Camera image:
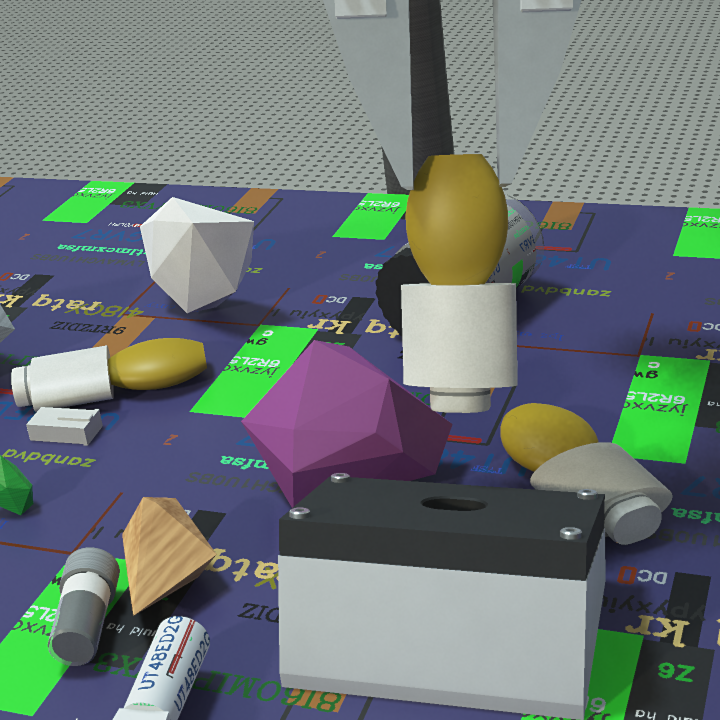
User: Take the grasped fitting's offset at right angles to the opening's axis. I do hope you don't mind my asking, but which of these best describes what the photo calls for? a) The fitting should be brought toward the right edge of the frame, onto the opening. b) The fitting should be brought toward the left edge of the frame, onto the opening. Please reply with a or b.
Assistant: b

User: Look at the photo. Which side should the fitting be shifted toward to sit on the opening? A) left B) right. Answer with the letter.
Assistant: A

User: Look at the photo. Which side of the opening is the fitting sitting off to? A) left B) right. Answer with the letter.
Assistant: B

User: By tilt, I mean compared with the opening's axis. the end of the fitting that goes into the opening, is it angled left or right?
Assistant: right

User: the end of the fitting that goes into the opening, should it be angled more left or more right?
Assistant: left

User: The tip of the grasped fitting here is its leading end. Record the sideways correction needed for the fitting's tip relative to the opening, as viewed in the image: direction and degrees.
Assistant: Left, 2°

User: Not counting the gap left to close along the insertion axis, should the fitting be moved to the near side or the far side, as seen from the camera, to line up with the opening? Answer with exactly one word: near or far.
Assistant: near

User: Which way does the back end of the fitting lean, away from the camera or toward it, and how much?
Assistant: Away from the camera, 3 degrees.
